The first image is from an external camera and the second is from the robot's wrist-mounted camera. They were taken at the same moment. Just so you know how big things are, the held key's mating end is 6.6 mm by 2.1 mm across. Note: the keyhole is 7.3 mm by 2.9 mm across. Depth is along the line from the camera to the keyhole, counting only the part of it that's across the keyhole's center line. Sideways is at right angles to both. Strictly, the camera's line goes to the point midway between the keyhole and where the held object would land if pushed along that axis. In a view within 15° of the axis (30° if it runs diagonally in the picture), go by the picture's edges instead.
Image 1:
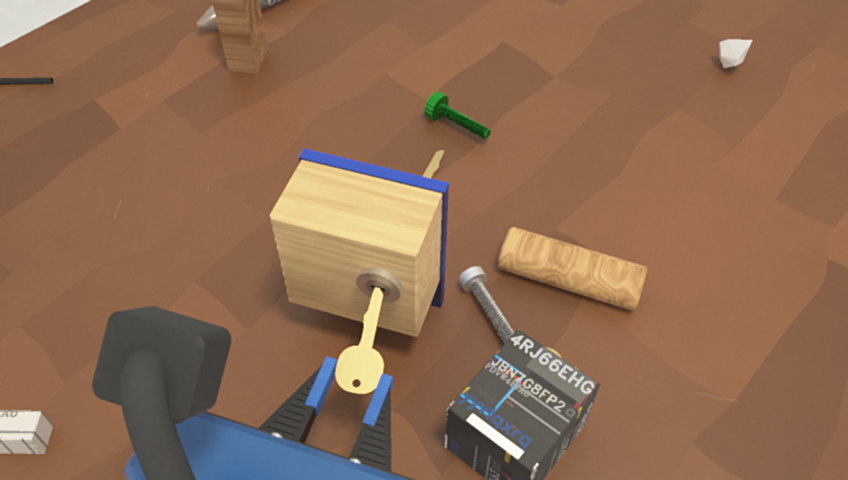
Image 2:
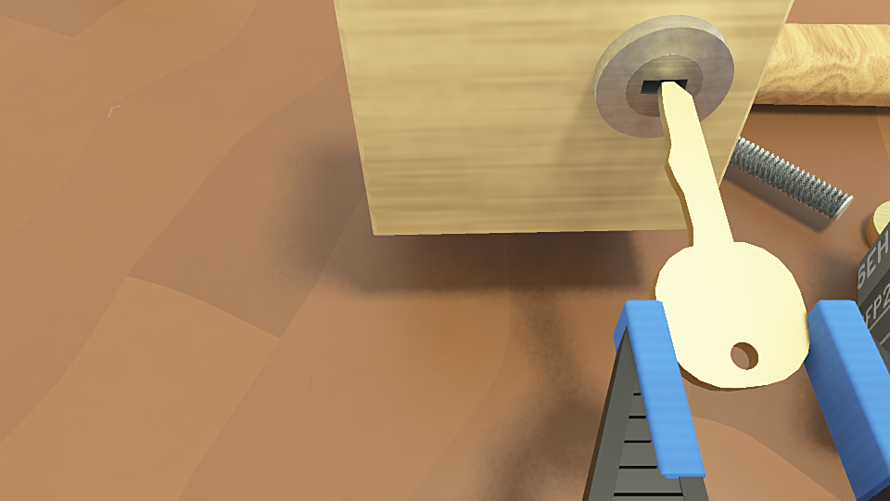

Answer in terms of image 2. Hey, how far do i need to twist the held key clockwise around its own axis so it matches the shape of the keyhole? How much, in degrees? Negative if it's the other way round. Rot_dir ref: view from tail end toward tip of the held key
-2

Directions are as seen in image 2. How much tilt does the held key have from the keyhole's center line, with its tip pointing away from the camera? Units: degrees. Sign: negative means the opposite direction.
-20

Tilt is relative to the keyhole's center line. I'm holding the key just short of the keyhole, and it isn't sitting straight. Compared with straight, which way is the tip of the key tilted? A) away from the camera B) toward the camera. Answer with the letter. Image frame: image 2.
B
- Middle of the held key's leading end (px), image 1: (377, 288)
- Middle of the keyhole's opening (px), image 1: (378, 288)
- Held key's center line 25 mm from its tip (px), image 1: (366, 339)
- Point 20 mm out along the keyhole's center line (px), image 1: (363, 322)
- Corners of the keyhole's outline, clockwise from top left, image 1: (370, 284), (385, 288), (385, 291), (370, 287)
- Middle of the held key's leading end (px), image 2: (665, 85)
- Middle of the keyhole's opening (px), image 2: (663, 86)
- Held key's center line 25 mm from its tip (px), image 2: (703, 224)
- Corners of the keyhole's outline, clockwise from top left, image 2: (643, 80), (688, 79), (683, 93), (640, 94)
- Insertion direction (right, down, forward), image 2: [0.00, -0.77, 0.64]
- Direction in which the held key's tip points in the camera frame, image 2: [-0.12, -0.93, 0.35]
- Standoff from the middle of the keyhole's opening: 0.6 mm
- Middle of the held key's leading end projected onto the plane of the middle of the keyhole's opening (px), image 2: (664, 83)
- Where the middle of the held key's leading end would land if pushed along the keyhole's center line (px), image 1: (378, 287)
